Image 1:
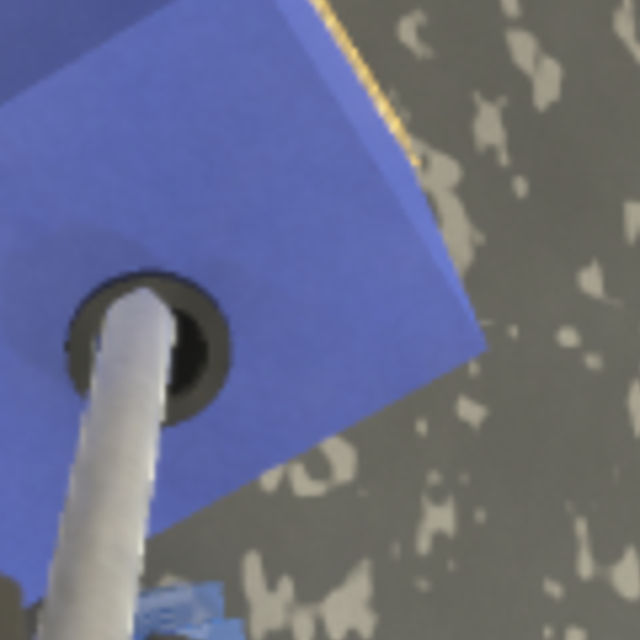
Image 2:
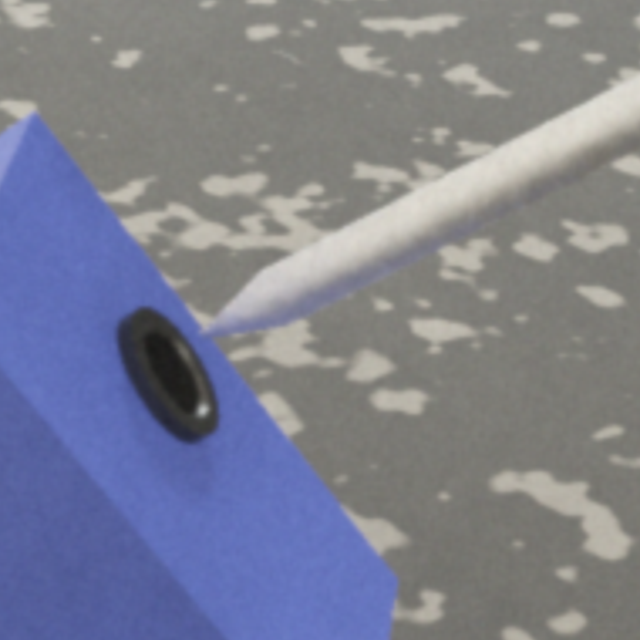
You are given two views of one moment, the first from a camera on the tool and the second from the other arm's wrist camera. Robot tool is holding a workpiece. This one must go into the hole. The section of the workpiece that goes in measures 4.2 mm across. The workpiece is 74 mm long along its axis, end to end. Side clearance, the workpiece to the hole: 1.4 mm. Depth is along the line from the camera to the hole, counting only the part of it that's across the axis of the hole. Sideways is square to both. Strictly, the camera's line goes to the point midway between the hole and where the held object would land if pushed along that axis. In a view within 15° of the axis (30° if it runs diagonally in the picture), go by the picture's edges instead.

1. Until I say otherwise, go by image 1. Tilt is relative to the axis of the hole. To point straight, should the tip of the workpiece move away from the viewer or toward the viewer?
toward
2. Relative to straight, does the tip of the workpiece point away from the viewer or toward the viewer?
away
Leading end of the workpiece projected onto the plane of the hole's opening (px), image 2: (135, 377)
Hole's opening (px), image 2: (176, 370)
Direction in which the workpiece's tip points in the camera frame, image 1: [0.10, -0.49, 0.86]
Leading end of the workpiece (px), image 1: (145, 291)
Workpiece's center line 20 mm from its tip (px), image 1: (122, 418)
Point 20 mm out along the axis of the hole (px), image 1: (163, 497)
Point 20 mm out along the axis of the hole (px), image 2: (395, 232)
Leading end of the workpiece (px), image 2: (203, 334)
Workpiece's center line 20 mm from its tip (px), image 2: (443, 212)
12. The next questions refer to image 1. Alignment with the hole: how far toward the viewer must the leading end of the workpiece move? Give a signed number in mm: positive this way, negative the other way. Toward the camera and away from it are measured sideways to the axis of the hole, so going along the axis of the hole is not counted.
-7.1
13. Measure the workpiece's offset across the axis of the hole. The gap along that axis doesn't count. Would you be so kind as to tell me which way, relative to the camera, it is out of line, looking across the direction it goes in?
Toward the camera
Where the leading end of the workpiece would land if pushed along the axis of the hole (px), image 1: (141, 253)
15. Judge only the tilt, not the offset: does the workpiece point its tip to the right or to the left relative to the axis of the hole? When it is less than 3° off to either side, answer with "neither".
Right
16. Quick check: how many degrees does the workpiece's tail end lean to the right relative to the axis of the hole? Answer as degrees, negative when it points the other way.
-5
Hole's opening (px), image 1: (149, 355)
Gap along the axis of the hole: 6.2 mm
